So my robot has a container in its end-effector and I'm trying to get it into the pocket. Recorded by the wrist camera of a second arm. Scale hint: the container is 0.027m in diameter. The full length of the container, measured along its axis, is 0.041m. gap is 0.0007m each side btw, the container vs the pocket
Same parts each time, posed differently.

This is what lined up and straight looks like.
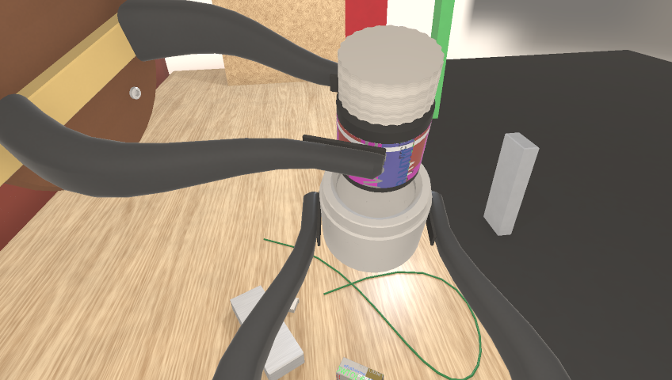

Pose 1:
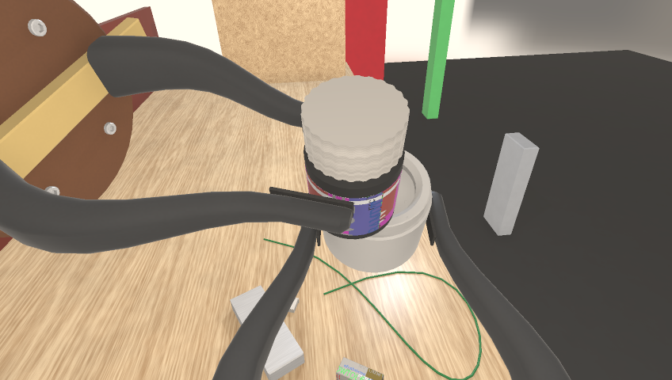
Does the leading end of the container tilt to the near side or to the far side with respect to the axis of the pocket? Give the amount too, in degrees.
0.0 deg
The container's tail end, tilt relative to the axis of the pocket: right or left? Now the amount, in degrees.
left, 0.1 deg

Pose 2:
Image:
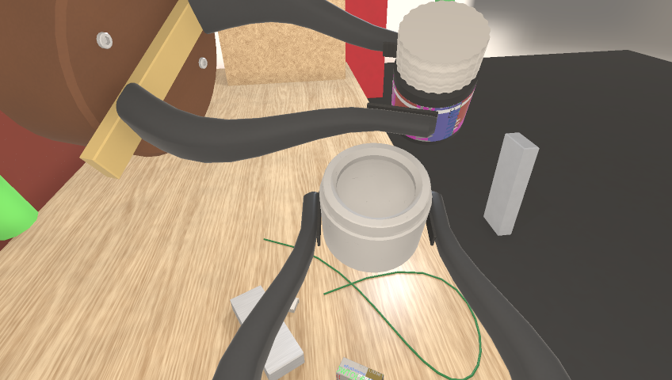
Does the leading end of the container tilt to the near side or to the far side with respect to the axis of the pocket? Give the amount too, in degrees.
far side, 11.6 deg
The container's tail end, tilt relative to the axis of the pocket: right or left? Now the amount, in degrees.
left, 2.0 deg

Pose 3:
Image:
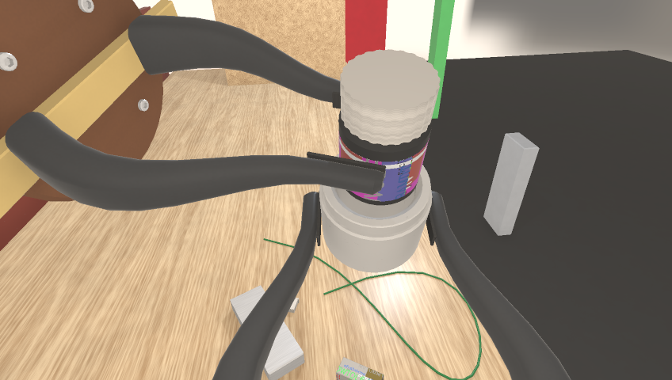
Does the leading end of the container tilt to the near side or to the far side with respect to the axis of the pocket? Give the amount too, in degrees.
0.0 deg
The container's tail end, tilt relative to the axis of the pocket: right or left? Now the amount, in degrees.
0.0 deg

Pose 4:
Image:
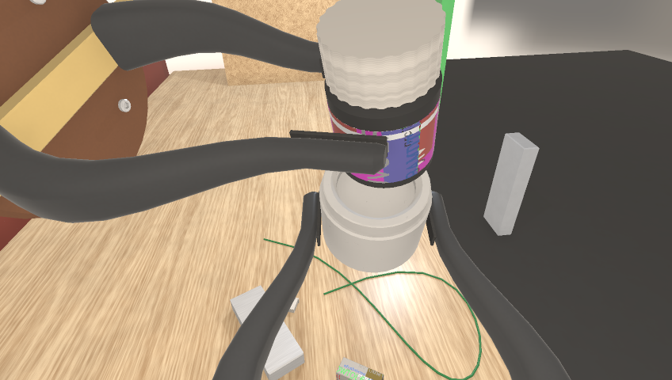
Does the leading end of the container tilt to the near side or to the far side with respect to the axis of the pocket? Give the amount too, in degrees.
far side, 2.2 deg
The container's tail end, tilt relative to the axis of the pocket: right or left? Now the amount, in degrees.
left, 6.5 deg

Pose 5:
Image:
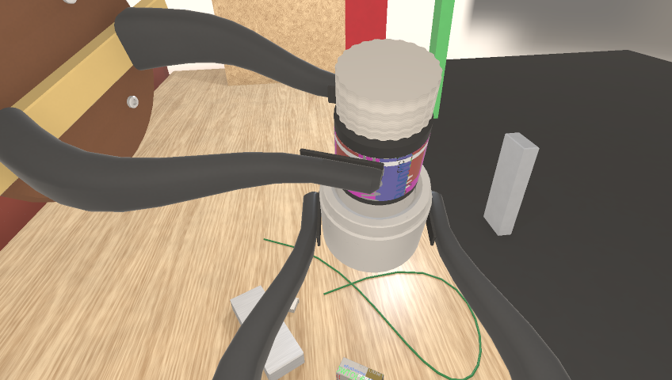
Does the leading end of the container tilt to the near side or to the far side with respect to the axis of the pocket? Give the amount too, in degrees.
0.0 deg
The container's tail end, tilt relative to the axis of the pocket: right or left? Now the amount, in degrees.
0.0 deg

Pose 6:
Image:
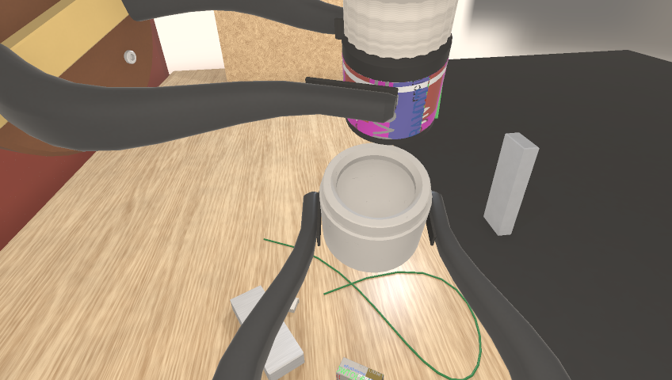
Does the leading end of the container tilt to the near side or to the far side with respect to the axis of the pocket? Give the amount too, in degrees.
far side, 1.1 deg
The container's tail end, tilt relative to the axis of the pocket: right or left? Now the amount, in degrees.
left, 1.6 deg
